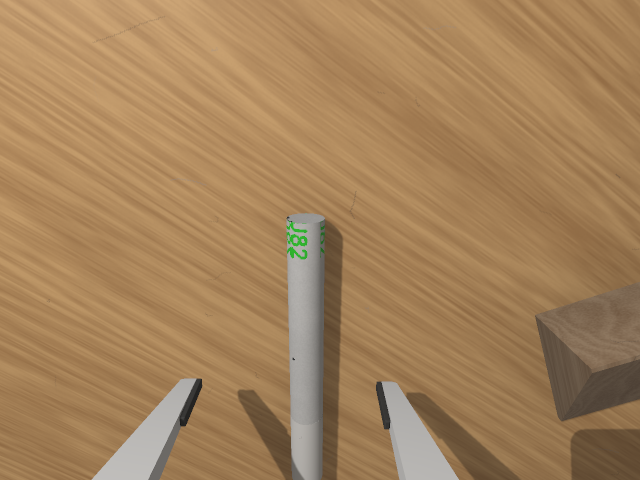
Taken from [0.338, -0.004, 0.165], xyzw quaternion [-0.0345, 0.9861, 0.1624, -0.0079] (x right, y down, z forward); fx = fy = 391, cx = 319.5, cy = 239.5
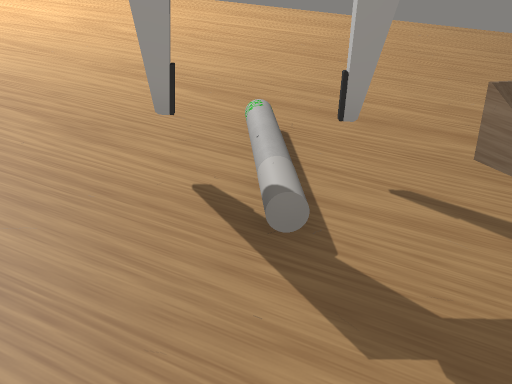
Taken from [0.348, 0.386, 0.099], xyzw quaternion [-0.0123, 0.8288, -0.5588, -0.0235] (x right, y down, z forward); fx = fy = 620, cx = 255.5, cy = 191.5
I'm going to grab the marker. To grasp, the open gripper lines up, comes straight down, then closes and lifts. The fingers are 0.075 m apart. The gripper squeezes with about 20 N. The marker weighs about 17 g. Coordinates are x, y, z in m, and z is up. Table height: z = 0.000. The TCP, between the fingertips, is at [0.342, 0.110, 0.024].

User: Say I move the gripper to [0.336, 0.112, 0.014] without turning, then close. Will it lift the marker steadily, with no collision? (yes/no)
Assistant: no

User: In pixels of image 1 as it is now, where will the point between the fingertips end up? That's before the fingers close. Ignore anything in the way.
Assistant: [304, 373]

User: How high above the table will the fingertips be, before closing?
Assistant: 0.014 m

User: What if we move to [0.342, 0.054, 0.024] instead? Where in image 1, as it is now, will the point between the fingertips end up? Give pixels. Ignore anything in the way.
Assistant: [297, 264]
